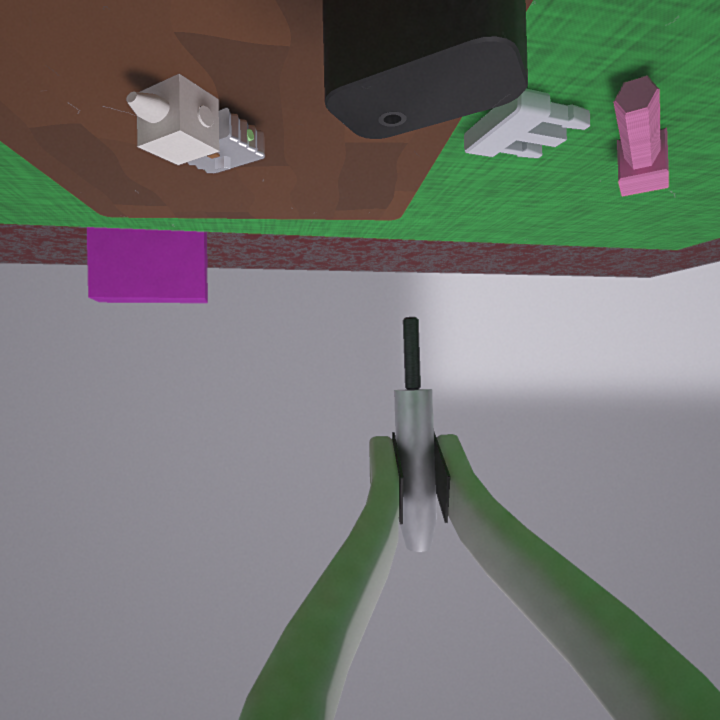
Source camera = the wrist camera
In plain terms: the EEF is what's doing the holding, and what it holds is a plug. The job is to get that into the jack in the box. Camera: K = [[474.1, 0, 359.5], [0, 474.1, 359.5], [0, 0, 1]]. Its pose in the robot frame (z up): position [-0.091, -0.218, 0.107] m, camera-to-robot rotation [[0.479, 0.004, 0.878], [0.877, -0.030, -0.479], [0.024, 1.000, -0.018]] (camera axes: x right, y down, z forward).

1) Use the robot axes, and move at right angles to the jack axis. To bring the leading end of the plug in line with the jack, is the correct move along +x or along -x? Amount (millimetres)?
+x, 2.9 mm

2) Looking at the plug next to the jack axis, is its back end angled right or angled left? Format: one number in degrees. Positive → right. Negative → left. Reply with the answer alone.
0

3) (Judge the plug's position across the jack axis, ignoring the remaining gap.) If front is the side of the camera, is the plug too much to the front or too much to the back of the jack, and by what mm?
Too much to the front, 4.6 mm.

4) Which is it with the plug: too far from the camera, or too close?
Too close to the camera, 4.6 mm.

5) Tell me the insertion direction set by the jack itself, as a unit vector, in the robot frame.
[0.00, 0.00, -1.00]

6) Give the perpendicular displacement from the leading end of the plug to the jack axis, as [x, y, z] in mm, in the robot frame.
[2.9, -4.8, 0.0]

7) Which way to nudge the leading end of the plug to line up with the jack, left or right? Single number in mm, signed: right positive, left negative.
-3.3

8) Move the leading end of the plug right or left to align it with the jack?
Left

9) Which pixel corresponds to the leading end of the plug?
(410, 317)

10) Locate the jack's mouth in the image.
(392, 119)

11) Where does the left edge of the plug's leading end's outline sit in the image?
(404, 317)

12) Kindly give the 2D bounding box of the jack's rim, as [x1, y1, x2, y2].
[383, 114, 401, 123]

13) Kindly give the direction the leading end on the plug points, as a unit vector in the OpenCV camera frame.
[-0.03, -1.00, 0.02]

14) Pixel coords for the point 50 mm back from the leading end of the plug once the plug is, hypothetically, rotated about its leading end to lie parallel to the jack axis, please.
(415, 519)

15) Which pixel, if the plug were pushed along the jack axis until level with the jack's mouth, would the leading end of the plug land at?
(405, 108)
